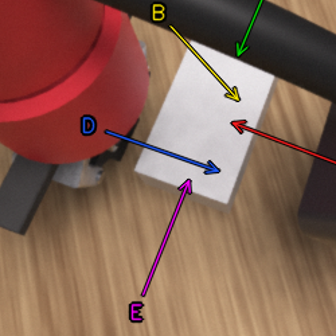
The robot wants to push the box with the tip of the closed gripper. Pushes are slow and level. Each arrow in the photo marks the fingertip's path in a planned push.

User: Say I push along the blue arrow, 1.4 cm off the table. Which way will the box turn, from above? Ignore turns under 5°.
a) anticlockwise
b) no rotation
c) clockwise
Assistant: a
